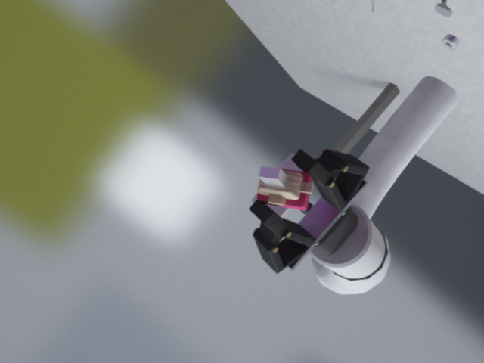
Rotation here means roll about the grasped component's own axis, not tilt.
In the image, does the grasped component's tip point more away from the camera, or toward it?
toward
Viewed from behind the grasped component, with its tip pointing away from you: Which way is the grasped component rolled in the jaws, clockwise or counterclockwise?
clockwise
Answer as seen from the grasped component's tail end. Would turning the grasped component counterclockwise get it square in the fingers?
yes
